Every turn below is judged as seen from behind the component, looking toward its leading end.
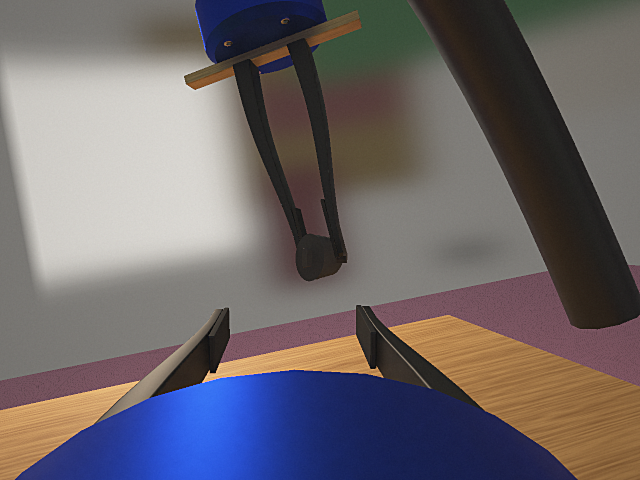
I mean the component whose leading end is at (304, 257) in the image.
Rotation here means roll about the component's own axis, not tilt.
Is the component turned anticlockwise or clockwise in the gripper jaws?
anticlockwise
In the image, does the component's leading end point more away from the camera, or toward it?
toward
